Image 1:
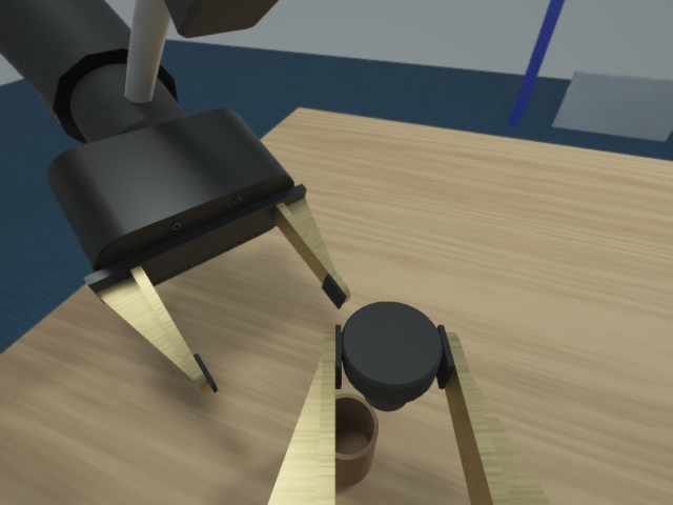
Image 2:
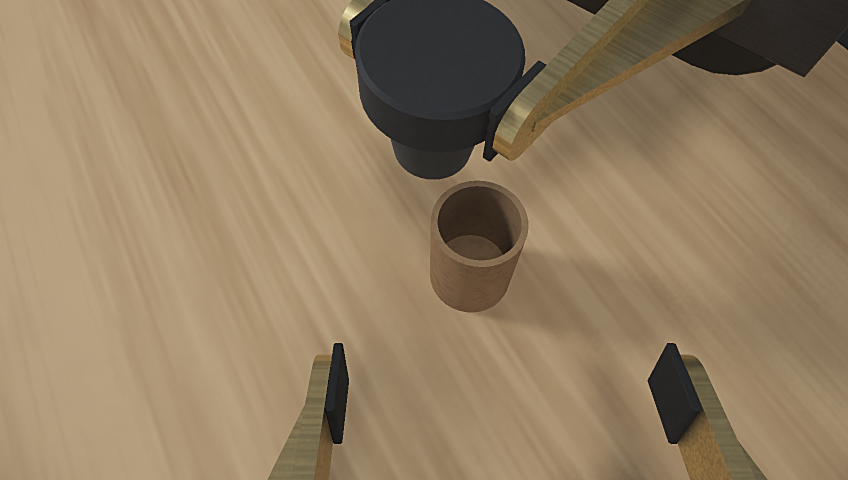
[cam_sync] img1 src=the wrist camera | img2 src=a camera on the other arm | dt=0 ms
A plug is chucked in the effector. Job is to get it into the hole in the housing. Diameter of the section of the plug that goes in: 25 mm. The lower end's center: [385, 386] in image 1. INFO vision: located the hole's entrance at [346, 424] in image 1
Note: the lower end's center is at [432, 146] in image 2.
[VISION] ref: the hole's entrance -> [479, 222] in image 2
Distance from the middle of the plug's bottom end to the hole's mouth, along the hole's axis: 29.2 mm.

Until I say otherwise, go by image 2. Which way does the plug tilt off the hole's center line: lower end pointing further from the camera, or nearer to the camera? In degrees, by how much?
further, 1°
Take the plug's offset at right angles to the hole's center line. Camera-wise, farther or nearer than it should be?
Farther
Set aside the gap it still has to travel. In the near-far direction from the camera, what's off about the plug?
It's too far from the camera.
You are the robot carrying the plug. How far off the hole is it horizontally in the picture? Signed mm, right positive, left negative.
-15.3 mm
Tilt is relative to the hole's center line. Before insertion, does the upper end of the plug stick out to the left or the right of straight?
right
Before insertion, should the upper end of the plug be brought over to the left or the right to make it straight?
left
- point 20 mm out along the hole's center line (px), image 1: [347, 405]
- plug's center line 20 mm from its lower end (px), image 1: [388, 361]
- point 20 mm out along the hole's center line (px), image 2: [486, 187]
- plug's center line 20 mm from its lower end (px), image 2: [436, 96]
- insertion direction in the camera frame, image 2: [0.01, 0.45, 0.89]
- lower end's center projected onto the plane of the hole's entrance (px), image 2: [431, 201]
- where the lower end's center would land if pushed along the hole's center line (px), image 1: [379, 415]
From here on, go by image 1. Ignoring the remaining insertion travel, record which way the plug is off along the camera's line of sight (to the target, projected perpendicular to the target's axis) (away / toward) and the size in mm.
Away, 6.8 mm
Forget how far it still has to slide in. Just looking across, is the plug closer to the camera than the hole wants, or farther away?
farther away
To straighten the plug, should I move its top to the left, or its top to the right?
Top to the right
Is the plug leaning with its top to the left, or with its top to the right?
Top to the left
